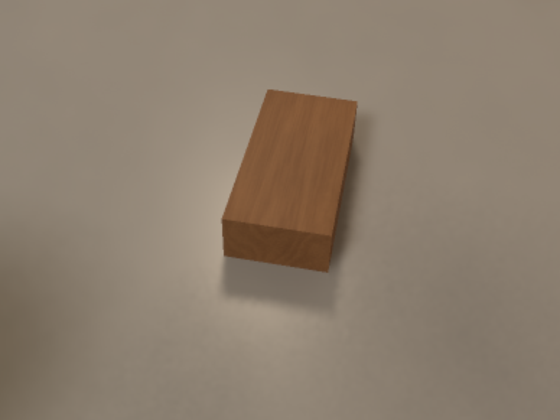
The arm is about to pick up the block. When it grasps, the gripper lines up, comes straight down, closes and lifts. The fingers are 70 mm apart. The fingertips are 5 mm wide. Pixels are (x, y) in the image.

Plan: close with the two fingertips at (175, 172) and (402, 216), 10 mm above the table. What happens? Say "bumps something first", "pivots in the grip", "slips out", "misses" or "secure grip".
secure grip
